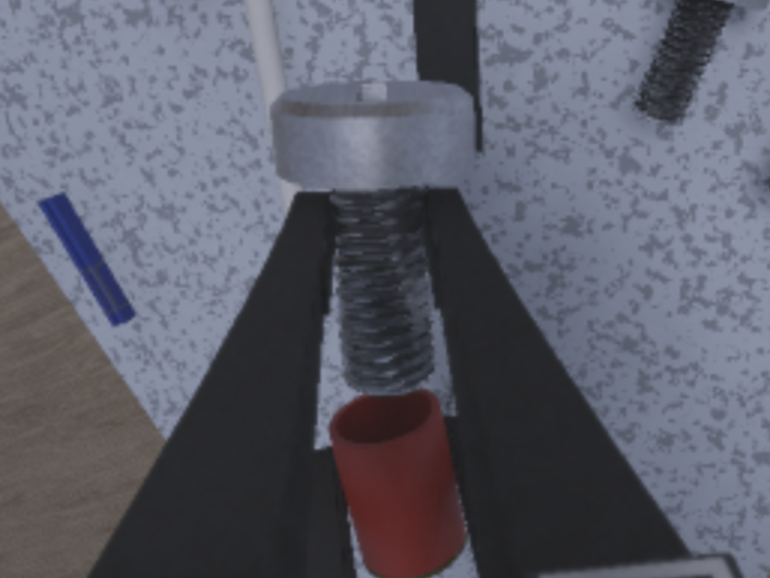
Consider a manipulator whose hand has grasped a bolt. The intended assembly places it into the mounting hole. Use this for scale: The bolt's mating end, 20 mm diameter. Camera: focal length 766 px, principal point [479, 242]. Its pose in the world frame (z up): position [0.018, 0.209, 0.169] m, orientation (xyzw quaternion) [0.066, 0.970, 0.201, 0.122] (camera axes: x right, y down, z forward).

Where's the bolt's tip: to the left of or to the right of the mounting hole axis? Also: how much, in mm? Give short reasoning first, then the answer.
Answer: Tip at [389, 375], mounting hole at [384, 415]
Gap along the axis ≈ 9.6 mm
Pushed straight in, it lands at [398, 414]
Its miss has a component of 14.0 px to the right
Scale that way ≈ 4.68 px/mm
Offset = 14.0 / 4.68 = 3.0 mm
=> 3.0 mm right

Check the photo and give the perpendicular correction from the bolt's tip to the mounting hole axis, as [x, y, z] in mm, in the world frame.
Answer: [3.2, 0.0, 0.3]

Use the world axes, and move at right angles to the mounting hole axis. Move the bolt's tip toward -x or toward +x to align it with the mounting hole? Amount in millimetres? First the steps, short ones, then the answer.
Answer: Move to the right ≈ -3.0 mm, along [-0.90, 0.03, -0.43]
Move further from the camera ≈ 1.1 mm, along [0.44, 0.06, -0.90]
x: -3.0 × -0.9 + 1.1 × 0.44 = 3.2 mm
=> 3.2 mm +x

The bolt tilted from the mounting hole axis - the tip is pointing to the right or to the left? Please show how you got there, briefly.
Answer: Tip at [389, 375]
50 mm back along its center line: [375, 142]
If it were straight, that would be at [337, 145]
The difference has a component of 38.1 px to the right
At about 5.26 px/mm, that's 38.1 / 5.26 = 7.2 mm
Its rear end leans asin(7.2 / 50) = 8° that way, so its tip points to the left
=> left

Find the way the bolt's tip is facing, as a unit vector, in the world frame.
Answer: [0.14, 0.98, 0.10]

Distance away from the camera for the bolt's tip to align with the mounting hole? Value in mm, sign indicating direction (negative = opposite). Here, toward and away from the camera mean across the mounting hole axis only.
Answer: 1.1

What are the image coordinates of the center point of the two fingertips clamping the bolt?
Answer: [378, 198]

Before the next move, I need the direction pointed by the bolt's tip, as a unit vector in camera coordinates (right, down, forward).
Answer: [0.02, 0.95, 0.32]
